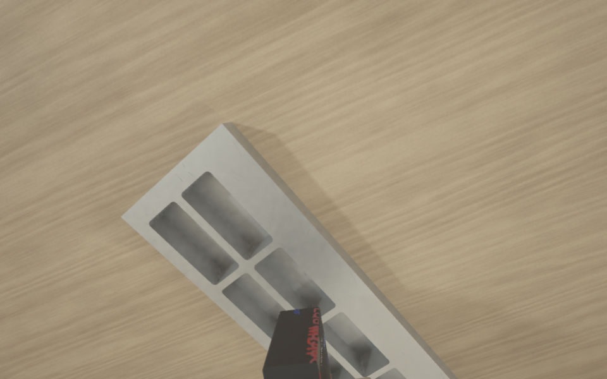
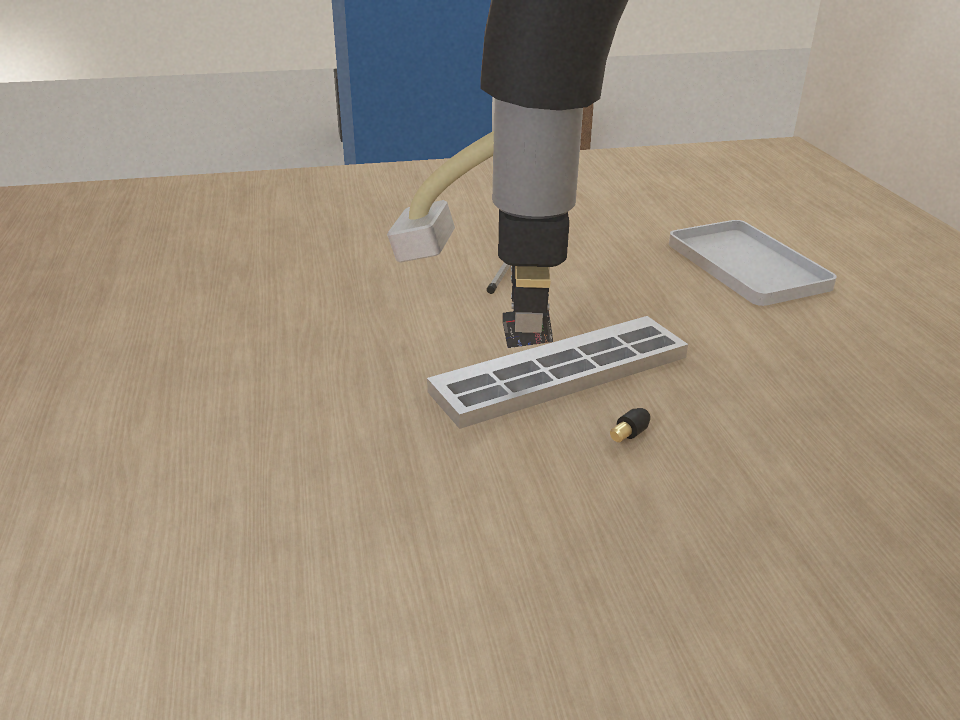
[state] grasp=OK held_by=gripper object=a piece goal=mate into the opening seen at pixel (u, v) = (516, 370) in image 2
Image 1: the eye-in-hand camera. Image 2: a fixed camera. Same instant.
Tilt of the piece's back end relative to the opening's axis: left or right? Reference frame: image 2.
Left
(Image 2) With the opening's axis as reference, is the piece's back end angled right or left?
Left
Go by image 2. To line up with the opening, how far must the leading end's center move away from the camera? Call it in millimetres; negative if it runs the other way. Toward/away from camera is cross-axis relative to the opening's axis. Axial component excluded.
-4
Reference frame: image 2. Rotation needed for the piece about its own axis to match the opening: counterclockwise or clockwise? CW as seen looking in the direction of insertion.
Counterclockwise
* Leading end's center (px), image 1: [307, 358]
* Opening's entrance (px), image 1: [295, 286]
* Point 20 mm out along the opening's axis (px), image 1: [293, 324]
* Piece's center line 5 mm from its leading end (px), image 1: [306, 370]
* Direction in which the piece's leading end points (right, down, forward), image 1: [0.08, -0.11, 0.99]
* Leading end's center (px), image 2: [530, 340]
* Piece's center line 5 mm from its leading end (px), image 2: [529, 334]
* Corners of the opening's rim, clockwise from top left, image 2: [491, 371], [531, 360], [541, 369], [501, 381]
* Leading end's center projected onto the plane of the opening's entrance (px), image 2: [528, 368]
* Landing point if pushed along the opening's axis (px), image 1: [307, 304]
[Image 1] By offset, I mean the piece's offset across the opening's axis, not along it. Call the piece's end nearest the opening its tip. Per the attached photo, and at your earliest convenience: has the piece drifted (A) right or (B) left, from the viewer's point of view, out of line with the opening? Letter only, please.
A
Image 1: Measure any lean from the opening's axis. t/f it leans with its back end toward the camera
true
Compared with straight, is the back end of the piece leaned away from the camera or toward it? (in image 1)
Toward the camera
